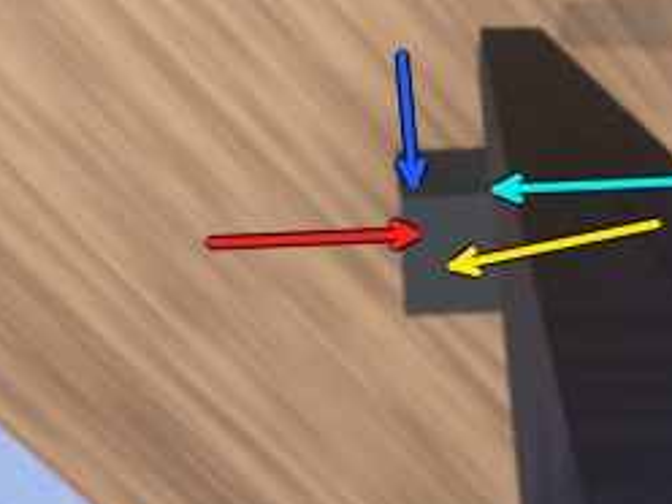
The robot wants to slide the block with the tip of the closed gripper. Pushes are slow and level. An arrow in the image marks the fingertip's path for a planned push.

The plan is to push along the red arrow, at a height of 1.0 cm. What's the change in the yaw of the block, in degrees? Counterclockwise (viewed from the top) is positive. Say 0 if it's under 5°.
0
